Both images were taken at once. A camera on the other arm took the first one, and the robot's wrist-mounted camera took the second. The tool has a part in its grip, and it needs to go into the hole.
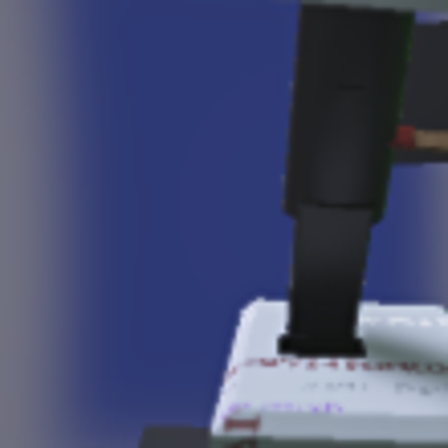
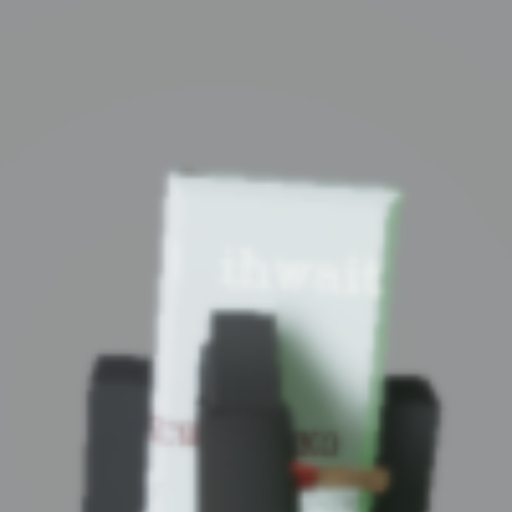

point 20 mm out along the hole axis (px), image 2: (239, 418)
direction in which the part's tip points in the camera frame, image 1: [-0.09, 0.81, 0.58]
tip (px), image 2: (240, 335)
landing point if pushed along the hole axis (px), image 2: (240, 332)
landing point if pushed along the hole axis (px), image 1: (320, 333)
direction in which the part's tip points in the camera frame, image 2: [-0.02, -0.65, 0.76]
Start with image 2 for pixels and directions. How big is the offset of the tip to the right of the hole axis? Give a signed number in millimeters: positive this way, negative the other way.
0
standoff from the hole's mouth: 2 mm
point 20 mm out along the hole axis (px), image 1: (328, 152)
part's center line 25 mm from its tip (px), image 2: (247, 488)
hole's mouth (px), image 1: (321, 346)
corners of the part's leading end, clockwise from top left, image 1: (287, 290), (354, 295), (355, 341), (285, 336)
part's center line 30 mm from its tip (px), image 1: (350, 70)
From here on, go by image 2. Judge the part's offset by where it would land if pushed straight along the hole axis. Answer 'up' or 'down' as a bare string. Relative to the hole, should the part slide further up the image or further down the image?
down
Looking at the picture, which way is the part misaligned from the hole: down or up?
Up
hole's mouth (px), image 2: (237, 380)
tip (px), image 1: (320, 315)
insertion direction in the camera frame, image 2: [0.00, -0.21, 0.98]
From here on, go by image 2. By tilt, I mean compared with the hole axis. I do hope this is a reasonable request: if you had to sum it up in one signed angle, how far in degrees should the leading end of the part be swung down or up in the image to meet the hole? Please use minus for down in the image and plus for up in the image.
-28.2°
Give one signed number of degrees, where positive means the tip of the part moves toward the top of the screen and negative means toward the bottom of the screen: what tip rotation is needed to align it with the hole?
-28.2
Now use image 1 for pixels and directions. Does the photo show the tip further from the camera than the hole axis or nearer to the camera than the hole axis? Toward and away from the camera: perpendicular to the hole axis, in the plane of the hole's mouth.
further
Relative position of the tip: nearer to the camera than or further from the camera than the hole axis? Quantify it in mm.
further, 6 mm
